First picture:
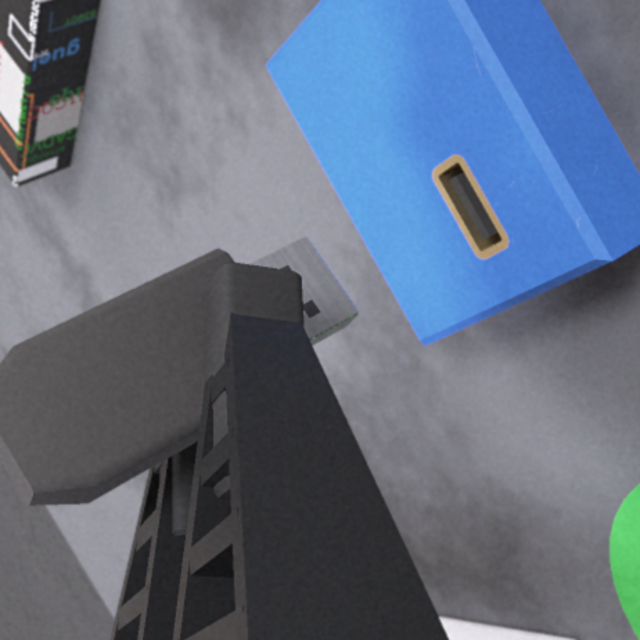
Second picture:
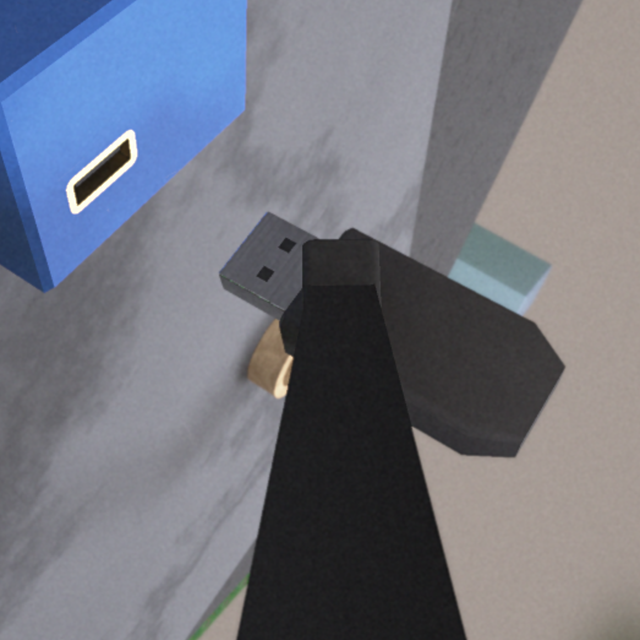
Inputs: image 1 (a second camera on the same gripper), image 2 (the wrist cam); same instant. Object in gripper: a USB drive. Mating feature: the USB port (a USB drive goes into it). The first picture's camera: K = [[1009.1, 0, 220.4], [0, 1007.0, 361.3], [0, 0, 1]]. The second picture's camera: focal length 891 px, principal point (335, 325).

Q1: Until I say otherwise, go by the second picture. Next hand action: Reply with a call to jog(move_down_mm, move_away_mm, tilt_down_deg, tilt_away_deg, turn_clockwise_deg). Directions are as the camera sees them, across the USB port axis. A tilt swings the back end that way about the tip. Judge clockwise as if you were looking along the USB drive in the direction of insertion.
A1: jog(0.8, 1.0, 2, 3, 10)
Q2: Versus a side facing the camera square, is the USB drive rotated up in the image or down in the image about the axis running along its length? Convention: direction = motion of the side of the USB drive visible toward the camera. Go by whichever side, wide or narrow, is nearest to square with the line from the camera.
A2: Up
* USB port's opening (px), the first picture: (469, 207)
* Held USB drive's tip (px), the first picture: (327, 281)
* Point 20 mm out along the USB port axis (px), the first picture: (366, 261)
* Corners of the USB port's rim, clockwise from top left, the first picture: (437, 175), (458, 161), (503, 240), (481, 252)
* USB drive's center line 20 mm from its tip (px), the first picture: (199, 348)
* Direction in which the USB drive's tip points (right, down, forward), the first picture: [0.80, -0.43, 0.42]
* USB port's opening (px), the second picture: (102, 171)
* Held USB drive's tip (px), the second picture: (244, 249)
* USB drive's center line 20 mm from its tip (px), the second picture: (365, 315)
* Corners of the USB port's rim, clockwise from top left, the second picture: (71, 185), (128, 136), (131, 158), (76, 207)
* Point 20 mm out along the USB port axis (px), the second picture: (211, 235)
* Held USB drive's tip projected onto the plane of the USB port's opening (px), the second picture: (102, 164)
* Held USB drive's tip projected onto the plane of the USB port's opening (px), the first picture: (463, 210)
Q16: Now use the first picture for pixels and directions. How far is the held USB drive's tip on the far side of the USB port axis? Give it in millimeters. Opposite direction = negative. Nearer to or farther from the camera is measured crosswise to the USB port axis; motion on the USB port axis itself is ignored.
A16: +1.3
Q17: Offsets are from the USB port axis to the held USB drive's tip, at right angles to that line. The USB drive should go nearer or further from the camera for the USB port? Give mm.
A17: Nearer, 1.3 mm.
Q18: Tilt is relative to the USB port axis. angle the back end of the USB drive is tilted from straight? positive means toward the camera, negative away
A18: -3.2°
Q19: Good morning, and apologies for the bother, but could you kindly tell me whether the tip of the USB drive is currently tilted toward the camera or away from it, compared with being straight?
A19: Toward
